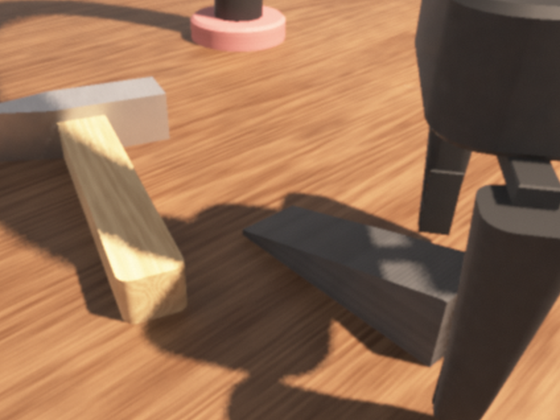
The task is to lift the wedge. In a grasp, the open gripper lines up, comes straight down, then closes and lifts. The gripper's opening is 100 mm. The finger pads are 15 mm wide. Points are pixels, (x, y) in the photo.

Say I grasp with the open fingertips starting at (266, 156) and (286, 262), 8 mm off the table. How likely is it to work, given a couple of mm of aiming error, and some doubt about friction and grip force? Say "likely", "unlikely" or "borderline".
unlikely
